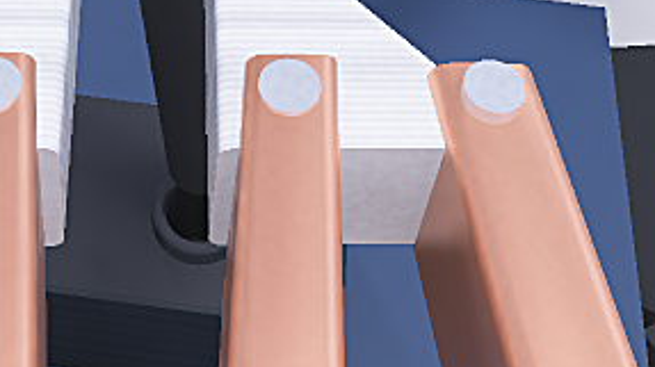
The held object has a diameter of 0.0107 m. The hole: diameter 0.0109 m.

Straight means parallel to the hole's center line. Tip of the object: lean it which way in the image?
Left
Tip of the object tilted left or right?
Right
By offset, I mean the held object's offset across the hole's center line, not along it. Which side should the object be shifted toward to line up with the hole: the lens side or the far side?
the lens side
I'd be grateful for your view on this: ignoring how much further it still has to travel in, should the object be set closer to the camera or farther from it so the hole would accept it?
closer
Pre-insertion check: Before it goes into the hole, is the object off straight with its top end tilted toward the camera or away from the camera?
Its top end is tilted 2° toward the camera.
